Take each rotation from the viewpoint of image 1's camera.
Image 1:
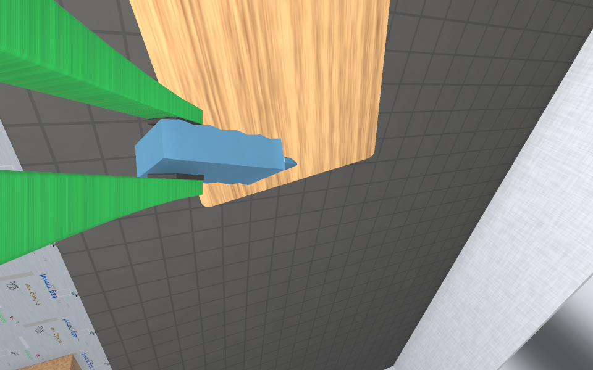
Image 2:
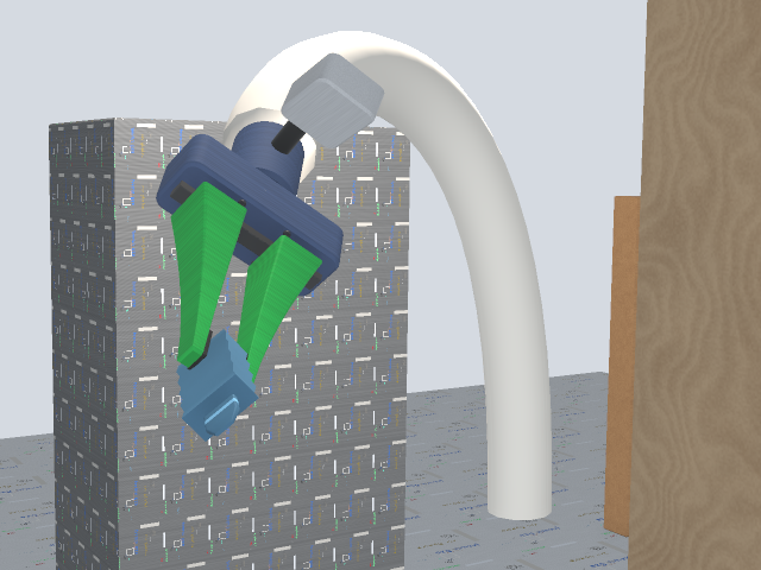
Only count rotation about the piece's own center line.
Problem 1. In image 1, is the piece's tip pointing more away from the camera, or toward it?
away

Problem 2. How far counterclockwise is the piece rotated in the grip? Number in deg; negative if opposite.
13

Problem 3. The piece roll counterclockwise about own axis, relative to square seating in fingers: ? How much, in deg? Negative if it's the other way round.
13
